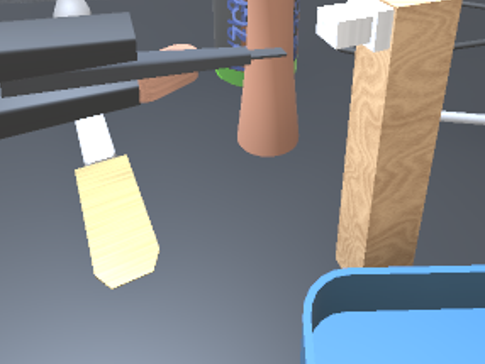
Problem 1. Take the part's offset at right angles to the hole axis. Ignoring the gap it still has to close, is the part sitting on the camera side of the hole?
Yes
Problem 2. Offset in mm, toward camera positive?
1.5 mm
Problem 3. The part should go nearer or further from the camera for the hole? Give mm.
Further, 1.5 mm.
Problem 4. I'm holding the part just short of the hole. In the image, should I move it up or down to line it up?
up
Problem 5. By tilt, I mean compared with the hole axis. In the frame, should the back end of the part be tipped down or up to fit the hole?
down
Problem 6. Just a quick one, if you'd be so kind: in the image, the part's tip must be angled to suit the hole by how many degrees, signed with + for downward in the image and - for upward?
-5.0°
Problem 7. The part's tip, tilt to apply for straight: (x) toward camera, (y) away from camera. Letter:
x
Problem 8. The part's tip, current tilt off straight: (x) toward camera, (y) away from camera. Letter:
y
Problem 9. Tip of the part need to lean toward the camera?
Yes
